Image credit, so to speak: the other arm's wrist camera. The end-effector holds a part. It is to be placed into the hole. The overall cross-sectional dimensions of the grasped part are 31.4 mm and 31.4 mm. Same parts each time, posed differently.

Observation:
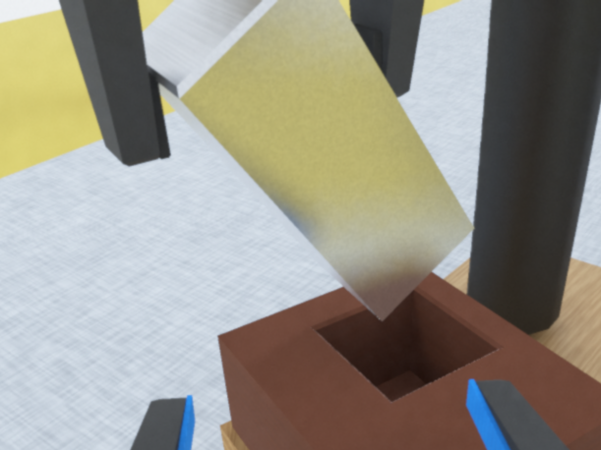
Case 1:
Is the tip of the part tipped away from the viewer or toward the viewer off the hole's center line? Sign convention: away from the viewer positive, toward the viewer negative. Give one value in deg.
22
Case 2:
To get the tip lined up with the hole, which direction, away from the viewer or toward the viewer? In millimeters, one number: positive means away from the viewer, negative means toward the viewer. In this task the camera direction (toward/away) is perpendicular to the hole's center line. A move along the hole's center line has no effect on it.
-5.6
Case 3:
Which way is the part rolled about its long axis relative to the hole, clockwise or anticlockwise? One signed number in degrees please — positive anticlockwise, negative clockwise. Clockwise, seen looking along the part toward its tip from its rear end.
-3
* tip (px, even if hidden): (392, 249)
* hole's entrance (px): (404, 336)
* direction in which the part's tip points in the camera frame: [0.51, 0.52, 0.69]

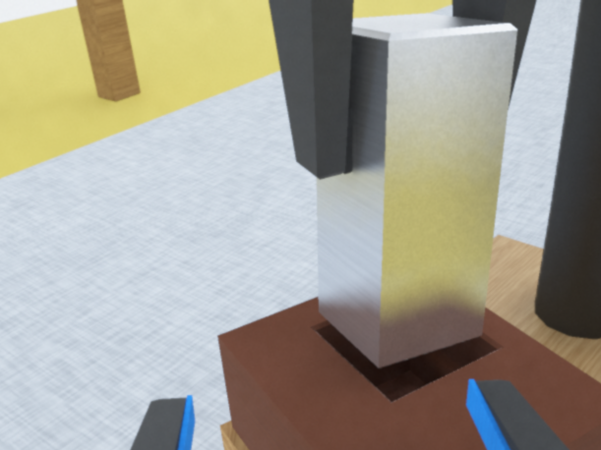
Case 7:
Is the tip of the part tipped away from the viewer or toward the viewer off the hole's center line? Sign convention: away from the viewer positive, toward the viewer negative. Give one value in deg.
-7
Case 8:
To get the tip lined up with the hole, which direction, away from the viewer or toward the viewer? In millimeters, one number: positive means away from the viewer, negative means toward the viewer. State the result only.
-0.9
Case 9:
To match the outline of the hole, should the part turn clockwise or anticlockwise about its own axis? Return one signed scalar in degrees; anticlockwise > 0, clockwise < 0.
5
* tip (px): (397, 327)
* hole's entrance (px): (404, 336)
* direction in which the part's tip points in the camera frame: [0.02, 0.89, 0.47]

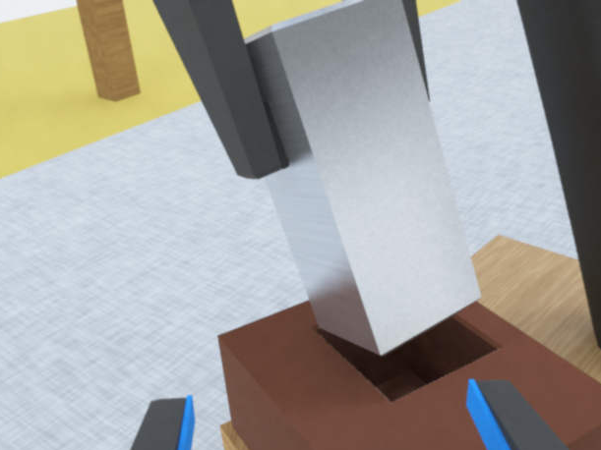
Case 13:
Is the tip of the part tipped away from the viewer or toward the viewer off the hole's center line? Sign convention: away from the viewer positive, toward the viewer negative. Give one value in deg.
-11
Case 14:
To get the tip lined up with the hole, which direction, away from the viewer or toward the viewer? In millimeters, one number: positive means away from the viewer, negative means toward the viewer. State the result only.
1.4
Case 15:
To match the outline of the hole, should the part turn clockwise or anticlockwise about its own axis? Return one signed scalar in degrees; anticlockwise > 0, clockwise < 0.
1
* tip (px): (397, 317)
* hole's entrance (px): (404, 336)
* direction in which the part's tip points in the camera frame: [0.32, 0.89, 0.33]

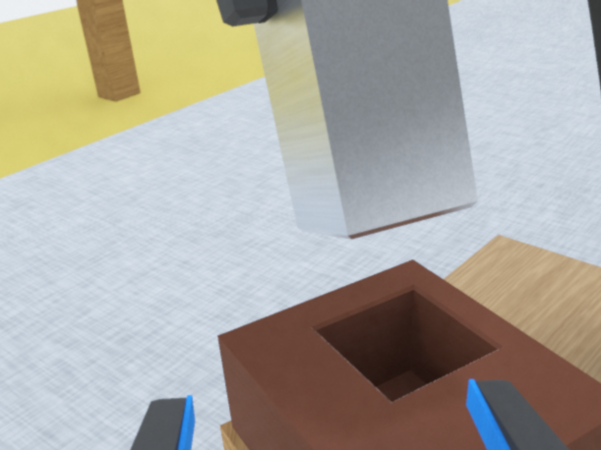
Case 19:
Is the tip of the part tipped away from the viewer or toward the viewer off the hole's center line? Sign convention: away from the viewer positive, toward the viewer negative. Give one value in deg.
-20
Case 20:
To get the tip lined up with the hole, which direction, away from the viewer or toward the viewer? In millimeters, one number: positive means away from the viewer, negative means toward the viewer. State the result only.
5.4
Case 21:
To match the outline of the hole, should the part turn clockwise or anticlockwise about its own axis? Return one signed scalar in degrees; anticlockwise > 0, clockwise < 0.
8
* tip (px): (382, 220)
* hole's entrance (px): (404, 336)
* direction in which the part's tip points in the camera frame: [0.20, 0.95, 0.22]

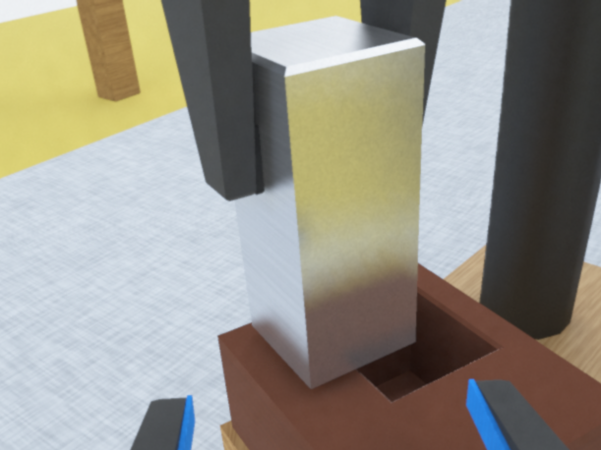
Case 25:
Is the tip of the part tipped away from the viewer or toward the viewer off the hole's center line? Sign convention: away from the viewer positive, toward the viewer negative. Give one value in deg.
0
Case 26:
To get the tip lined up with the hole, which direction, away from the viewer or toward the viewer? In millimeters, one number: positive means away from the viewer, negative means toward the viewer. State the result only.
3.0
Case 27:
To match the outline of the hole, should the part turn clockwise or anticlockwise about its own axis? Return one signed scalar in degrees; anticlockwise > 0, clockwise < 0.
1
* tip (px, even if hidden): (331, 336)
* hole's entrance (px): (404, 336)
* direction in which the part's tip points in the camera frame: [0.06, 0.83, 0.56]

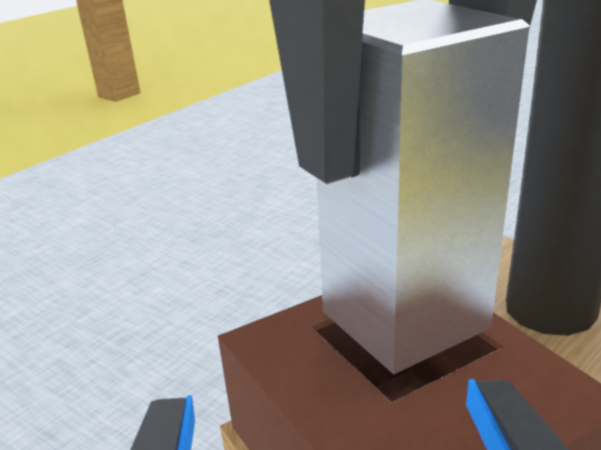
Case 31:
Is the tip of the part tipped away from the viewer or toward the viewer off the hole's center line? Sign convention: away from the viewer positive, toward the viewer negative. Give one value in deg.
0
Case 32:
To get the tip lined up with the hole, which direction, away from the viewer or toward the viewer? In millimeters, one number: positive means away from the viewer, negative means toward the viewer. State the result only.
0.0
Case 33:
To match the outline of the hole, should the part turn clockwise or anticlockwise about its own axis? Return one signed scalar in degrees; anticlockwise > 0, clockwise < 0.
0
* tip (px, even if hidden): (404, 323)
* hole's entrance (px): (404, 336)
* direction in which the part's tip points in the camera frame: [0.04, 0.83, 0.56]

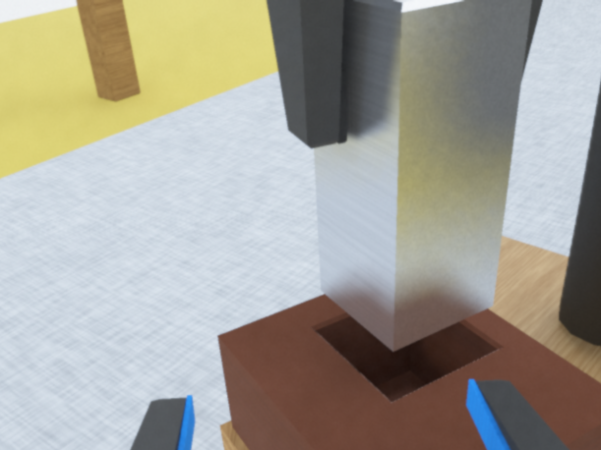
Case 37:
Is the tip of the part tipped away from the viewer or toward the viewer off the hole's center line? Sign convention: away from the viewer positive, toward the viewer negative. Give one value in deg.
0
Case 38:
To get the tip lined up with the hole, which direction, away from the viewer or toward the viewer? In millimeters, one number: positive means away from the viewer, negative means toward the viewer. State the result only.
0.2
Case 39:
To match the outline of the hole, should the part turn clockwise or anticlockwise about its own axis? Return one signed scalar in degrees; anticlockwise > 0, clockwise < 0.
0
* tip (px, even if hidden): (404, 301)
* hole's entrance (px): (404, 336)
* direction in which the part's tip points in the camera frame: [0.05, 0.83, 0.56]

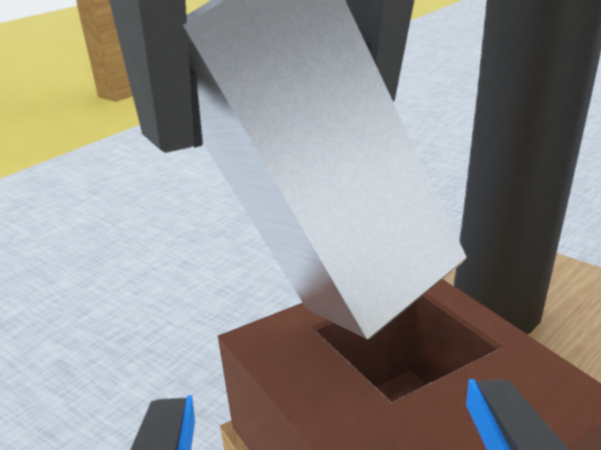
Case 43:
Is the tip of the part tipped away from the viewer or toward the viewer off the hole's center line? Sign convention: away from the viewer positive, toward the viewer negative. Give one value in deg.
-3
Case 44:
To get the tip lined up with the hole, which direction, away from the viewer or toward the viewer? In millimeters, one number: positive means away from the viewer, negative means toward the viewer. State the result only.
4.0
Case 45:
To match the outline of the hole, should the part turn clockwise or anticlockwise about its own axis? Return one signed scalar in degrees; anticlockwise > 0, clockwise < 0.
0
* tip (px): (383, 288)
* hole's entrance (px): (404, 336)
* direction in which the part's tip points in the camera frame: [0.47, 0.78, 0.41]
